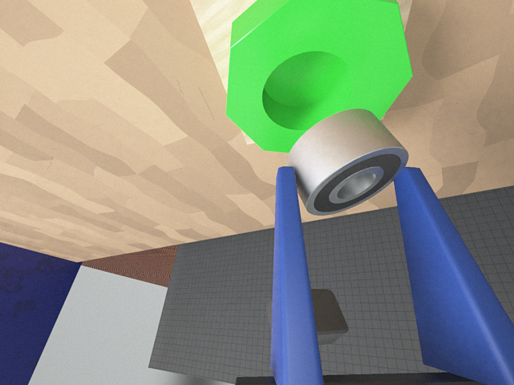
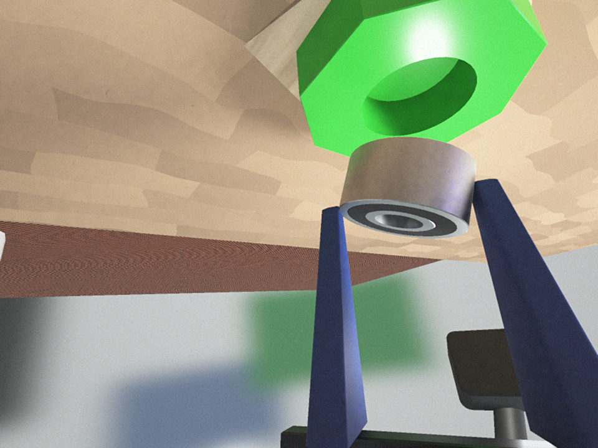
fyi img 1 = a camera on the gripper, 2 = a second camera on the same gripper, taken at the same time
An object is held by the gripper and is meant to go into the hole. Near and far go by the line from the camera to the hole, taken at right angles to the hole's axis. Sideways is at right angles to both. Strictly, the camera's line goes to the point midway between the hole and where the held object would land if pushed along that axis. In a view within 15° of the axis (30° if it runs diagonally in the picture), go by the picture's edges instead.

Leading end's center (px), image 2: [407, 168]
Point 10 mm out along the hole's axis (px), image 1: [309, 109]
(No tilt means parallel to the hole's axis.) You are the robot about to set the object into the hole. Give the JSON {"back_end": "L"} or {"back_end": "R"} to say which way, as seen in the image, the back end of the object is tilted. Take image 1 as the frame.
{"back_end": "R"}
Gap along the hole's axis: 32 mm
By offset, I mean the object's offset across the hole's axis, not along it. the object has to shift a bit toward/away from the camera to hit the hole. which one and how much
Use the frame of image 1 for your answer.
toward, 8 mm
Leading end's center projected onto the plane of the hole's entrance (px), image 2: [394, 101]
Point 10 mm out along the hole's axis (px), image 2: [419, 122]
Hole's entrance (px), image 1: [306, 96]
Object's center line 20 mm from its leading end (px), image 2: [399, 216]
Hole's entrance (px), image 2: [415, 103]
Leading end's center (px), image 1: [331, 150]
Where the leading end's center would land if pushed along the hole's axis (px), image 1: [320, 105]
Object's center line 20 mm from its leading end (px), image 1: [353, 183]
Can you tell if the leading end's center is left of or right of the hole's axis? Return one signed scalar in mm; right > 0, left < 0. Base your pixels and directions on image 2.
-8
